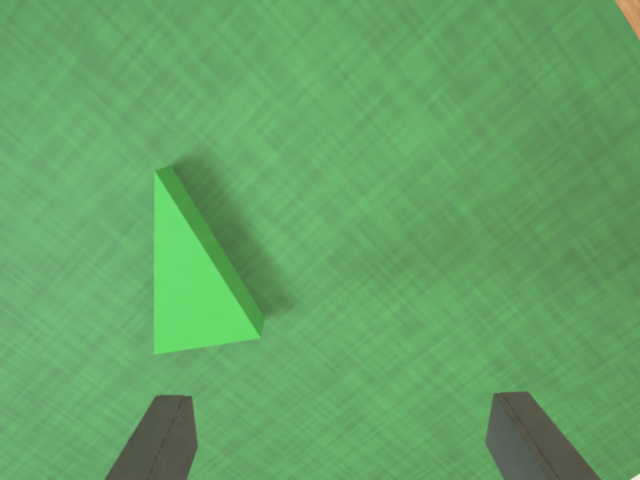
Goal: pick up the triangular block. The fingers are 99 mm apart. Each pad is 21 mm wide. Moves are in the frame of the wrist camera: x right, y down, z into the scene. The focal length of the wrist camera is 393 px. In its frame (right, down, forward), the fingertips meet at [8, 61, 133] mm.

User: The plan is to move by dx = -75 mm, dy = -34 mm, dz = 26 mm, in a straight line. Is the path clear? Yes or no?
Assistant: Yes
